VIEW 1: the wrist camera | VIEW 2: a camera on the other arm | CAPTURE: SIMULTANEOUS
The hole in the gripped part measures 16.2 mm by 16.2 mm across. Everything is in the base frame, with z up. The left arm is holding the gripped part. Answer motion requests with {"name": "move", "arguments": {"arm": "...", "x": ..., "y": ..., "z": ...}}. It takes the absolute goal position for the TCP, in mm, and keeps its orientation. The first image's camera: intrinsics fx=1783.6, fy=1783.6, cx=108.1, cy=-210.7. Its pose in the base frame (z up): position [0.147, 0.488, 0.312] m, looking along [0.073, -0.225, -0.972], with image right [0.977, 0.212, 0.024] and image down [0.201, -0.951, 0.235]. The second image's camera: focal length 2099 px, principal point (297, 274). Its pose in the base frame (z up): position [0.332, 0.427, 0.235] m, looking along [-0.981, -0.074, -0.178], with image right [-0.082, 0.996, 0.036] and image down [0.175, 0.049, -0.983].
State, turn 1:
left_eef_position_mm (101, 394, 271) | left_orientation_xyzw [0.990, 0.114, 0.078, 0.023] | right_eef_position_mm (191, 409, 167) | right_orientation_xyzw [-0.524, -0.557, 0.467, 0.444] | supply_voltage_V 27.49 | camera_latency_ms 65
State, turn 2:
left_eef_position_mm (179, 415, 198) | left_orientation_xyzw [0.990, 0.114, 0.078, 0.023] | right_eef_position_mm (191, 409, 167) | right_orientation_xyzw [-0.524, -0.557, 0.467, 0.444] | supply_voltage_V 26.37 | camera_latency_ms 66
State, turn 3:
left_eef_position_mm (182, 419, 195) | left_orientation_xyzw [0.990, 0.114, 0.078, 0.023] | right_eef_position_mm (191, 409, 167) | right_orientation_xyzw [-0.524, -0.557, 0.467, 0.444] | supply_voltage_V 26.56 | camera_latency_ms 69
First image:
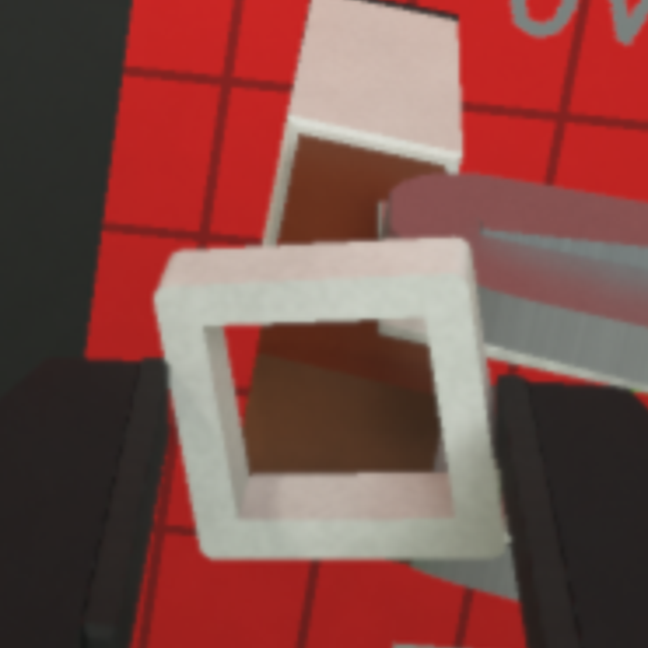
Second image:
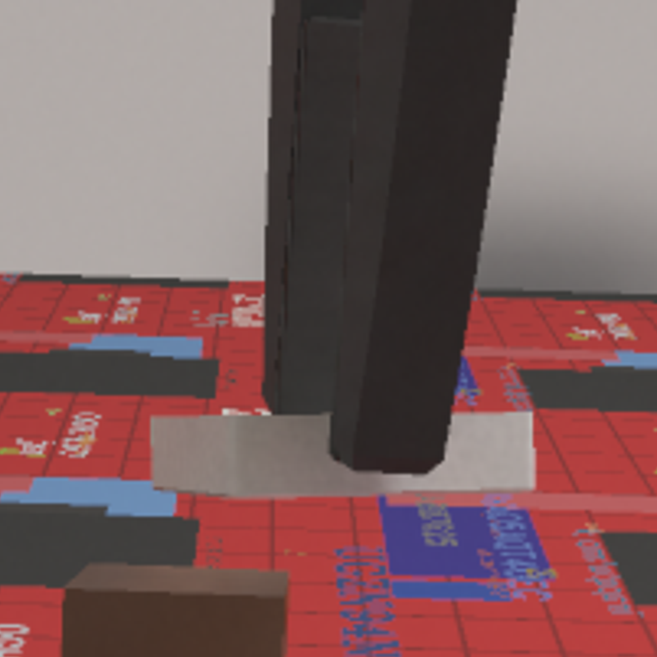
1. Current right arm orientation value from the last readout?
[-0.524, -0.557, 0.467, 0.444]
